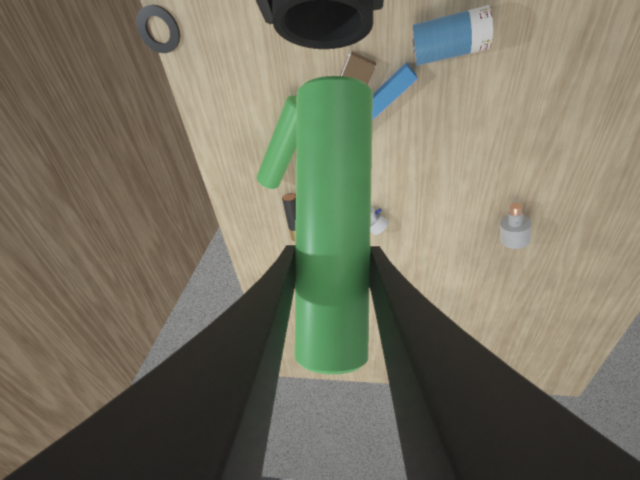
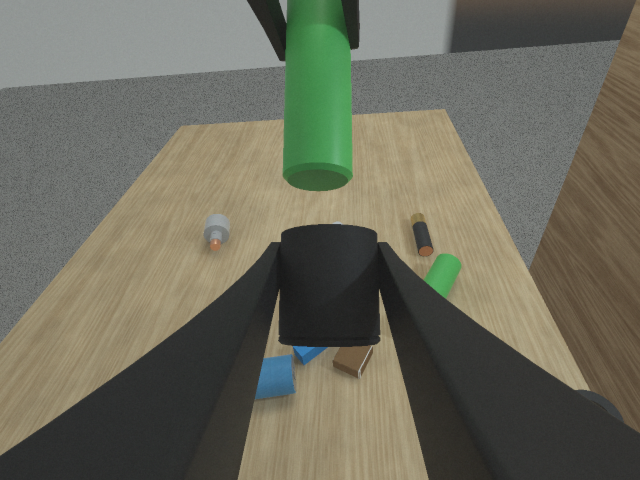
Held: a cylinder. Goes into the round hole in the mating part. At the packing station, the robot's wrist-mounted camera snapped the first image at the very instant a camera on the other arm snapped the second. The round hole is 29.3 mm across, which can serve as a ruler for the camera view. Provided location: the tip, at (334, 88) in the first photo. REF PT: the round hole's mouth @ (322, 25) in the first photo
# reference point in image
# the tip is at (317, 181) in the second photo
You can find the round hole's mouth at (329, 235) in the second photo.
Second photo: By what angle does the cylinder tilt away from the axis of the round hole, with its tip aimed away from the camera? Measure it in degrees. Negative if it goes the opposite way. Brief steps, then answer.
Tip at (317, 181)
50 mm back along its center line: (318, 73)
If it were straight, that would be at (318, 73)
The difference has a component of 0.0 px nearer to the camera
At about 1.47 px/mm, that's 0.0 / 1.47 = 0.0 mm
Its rear end leans asin(0.0 / 50) = 0° that way
=> 0

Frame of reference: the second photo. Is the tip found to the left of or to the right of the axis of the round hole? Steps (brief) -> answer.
Tip at (317, 181), round hole at (329, 235)
Gap along the axis ≈ 23.3 mm
Pushed straight in, it lands at (317, 236)
Its miss has a component of 11.5 px to the left
Scale that way ≈ 2.52 px/mm
Offset = 11.5 / 2.52 = 4.6 mm
=> left

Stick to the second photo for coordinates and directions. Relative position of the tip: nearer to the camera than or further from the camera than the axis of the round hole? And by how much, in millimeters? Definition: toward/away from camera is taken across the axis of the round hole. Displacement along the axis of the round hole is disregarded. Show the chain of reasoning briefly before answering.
The second photo: tip at (317, 181), round hole at (329, 235)
The first photo: tip at (334, 88), round hole at (322, 25)
Let g be the gap along the axis, d the offset away from the second photo's camera, and s the offset to the right in the second photo
s ≈ -4.6 mm
In the second photo it looks 22.4 mm out along the axis: 0.98 g - 0.21 d = 22.4
In the first photo it looks 20.7 mm out along the axis: 0.88 g + 0.45 d + 0.12 s = 20.7
Solving: g = 23.2 mm, d = 1.8 mm
=> further, 1.8 mm
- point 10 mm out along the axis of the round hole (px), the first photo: (322, 52)
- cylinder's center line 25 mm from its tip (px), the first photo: (334, 155)
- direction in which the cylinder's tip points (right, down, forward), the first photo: [0.01, -1.00, -0.04]
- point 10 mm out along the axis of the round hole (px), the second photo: (328, 211)
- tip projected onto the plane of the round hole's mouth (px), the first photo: (335, 26)

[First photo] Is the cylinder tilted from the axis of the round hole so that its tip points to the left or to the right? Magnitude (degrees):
0°
